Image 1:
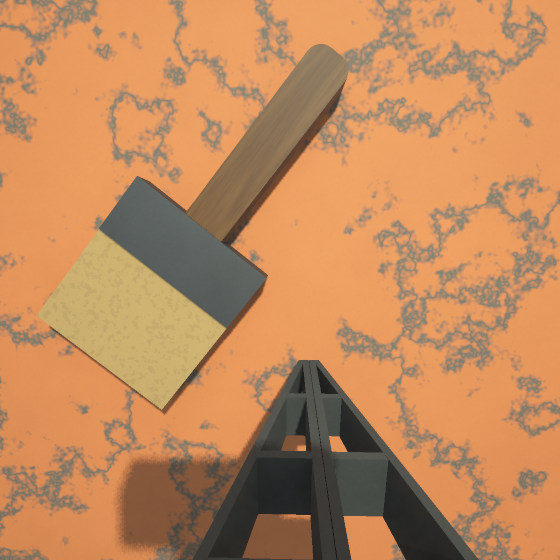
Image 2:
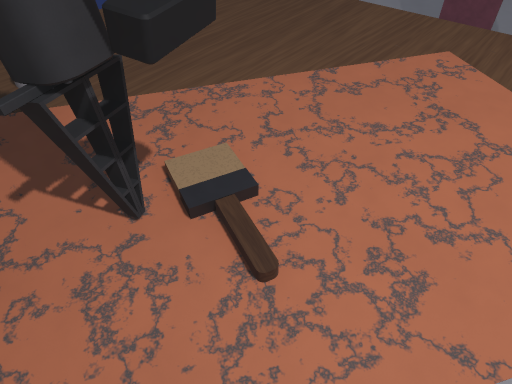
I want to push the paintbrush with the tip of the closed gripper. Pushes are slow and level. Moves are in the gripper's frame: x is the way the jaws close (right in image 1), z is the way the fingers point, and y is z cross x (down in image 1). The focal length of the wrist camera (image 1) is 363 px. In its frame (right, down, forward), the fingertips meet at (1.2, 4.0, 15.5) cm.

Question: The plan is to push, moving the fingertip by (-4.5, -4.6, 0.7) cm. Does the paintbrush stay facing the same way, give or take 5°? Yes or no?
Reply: Yes

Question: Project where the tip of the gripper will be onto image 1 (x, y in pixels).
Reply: (202, 264)

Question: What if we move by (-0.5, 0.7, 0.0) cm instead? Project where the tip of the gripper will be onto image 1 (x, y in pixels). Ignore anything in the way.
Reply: (295, 387)
